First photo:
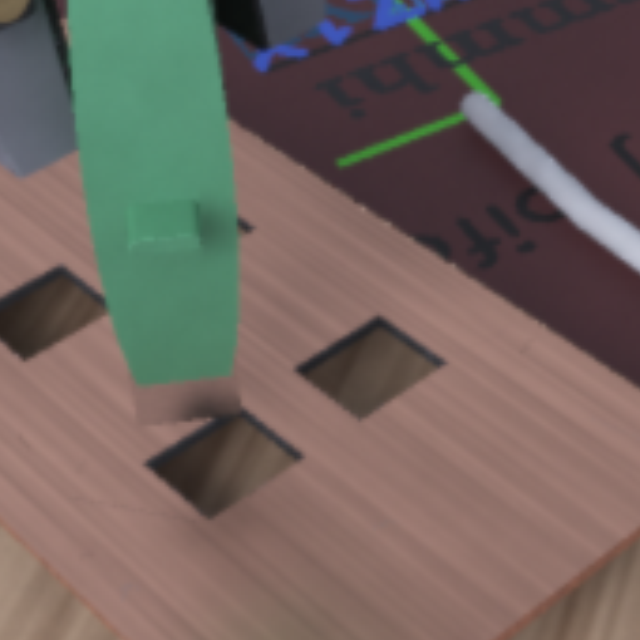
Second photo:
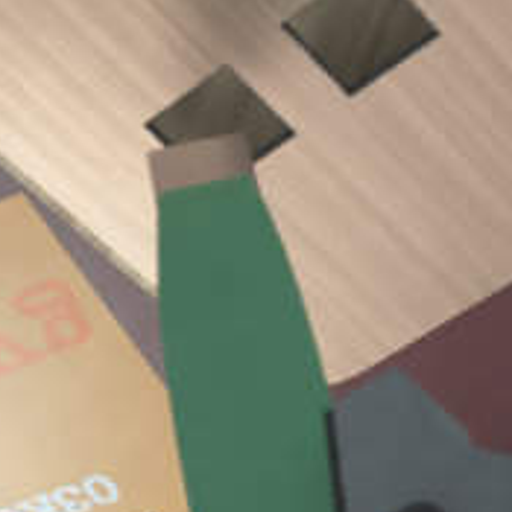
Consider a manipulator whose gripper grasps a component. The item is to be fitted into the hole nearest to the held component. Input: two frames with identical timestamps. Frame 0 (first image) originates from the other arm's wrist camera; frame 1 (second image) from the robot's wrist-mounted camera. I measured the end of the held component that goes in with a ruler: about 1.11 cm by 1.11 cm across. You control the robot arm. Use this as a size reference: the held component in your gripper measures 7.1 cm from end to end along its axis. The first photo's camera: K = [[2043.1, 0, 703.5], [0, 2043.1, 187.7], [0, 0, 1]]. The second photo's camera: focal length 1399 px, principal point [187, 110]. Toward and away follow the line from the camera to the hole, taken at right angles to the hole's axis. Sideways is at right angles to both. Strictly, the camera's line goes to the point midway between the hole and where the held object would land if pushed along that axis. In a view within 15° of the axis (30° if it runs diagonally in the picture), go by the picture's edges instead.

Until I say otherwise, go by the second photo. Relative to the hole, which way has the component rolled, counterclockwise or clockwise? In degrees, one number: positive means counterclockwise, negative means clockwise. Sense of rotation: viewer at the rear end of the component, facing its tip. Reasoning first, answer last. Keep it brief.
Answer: Across its tip, its midline runs from [157, 184] to [248, 165]
Matched to the hole, that would run from [167, 200] to [238, 149]
So it's rolled about 31° clockwise
=> -31
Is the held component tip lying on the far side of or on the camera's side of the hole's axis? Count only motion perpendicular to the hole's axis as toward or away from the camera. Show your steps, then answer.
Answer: The second photo: tip at [202, 174], hole at [220, 129]
The first photo: tip at [186, 384], hole at [224, 460]
Let g be the gap along the axis, d the offset away from the second photo's camera, and s the offset to the right in the second photo
s ≈ -2.2 mm
In the second photo it looks 5.1 mm out along the axis: 0.56 g + 0.83 d + 0.01 s = 5.1
In the first photo it looks 9.2 mm out along the axis: 0.73 g - 0.66 d - 0.17 s = 9.2
Solving: g = 11.0 mm, d = -1.2 mm
=> Camera's side
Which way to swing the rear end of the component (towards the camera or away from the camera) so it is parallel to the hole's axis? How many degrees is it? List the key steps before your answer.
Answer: If it were straight, the component would be seen about 36° from end-on
It's seen about 43° from end-on
Its rear end leans 43 - 36 = 7° away from the camera, so its tip points towards the camera
=> Towards, 7°
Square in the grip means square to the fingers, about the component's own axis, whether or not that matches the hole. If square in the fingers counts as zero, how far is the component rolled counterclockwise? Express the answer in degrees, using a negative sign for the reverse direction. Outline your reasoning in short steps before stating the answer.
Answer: Across its tip, its midline runs from [157, 184] to [248, 165]
Square in the fingers, that would run from [167, 200] to [238, 149]
So it's rolled about 32° clockwise
=> -32
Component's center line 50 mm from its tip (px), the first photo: [145, 41]
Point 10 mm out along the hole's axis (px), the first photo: [207, 396]
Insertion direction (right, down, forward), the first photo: [0.05, 0.79, 0.61]
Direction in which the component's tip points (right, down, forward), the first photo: [-0.10, 0.72, 0.69]
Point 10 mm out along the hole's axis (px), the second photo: [221, 177]
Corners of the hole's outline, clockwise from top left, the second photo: [145, 125], [226, 66], [294, 133], [214, 189]
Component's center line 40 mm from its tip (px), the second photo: [263, 466]
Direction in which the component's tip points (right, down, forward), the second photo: [-0.13, -0.64, 0.76]
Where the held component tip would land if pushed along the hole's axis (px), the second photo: [201, 121]
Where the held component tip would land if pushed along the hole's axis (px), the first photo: [205, 454]
